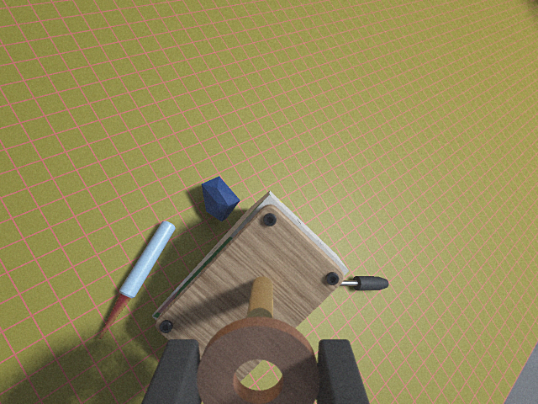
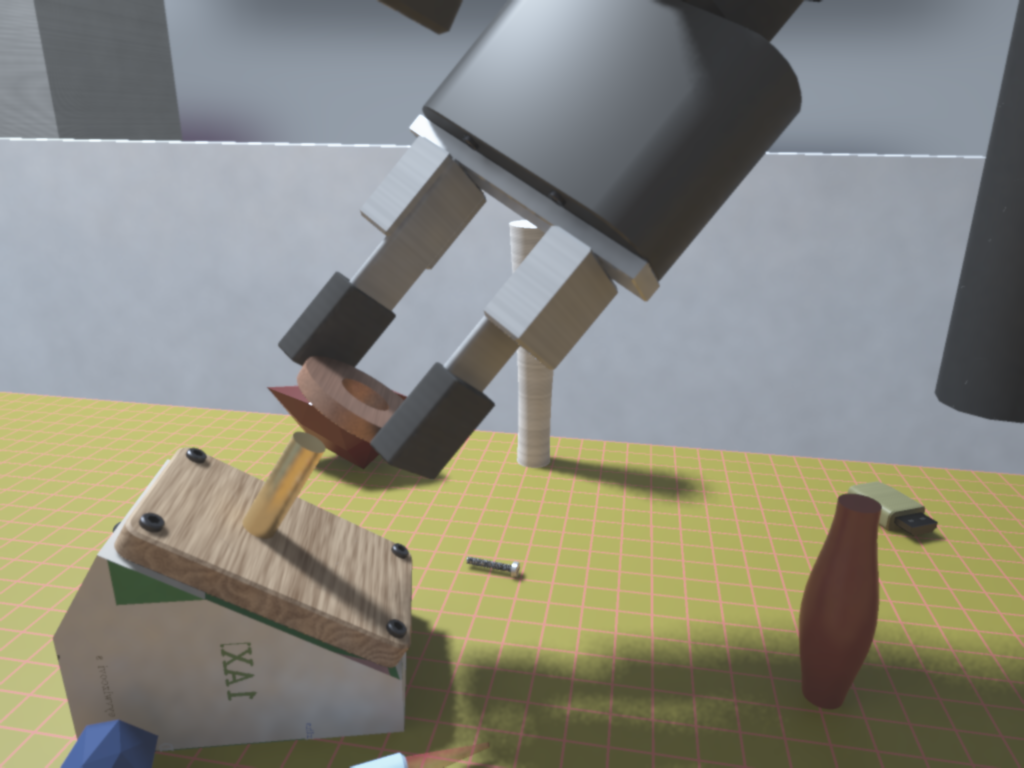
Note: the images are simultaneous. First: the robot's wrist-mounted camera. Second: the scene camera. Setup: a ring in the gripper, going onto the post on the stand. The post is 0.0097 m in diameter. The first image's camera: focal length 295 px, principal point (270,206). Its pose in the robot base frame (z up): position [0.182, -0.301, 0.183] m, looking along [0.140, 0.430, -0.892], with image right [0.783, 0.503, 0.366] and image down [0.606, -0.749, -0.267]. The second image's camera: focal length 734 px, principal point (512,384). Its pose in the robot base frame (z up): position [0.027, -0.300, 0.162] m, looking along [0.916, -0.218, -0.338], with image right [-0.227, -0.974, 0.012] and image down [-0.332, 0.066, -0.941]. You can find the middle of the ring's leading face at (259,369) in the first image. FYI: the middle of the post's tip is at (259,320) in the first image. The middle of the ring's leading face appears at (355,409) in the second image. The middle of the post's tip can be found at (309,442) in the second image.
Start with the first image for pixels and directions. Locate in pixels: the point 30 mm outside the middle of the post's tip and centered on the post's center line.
(255,381)
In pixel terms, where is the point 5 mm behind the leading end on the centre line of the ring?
(258,381)
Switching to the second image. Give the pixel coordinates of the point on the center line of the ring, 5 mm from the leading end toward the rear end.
(365,395)
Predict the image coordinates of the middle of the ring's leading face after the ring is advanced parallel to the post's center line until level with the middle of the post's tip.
(335,443)
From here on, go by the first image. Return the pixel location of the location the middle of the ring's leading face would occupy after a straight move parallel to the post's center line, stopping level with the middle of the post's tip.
(260,346)
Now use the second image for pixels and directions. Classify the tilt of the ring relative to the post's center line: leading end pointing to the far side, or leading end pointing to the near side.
near side
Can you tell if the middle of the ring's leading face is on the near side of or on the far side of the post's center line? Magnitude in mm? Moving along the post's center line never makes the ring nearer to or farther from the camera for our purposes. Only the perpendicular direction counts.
far side, 8 mm
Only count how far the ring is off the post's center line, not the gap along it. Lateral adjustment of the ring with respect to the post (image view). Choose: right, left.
Left
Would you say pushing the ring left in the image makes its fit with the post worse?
No
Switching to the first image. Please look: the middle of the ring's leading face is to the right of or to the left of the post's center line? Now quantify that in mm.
right, 1 mm
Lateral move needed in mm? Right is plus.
-1 mm
